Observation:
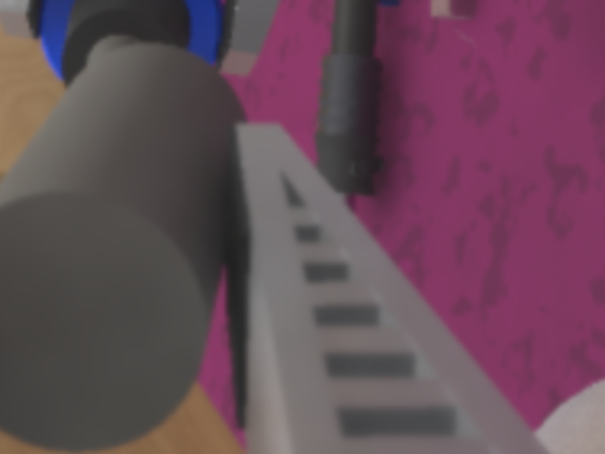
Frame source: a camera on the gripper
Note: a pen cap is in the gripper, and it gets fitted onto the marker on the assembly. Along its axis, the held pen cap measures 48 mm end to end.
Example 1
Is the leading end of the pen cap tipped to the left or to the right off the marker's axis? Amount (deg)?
5° right
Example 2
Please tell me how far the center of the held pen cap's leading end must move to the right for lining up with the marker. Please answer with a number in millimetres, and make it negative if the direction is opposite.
-4.9
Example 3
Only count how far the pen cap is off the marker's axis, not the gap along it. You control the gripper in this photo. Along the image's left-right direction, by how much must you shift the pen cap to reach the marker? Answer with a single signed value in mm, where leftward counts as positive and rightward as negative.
+4.9 mm
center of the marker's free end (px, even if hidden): [113, 97]
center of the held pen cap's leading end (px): [152, 137]
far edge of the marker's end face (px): [109, 117]
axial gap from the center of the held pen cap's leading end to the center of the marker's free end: 11.8 mm
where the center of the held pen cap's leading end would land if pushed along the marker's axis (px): [158, 99]
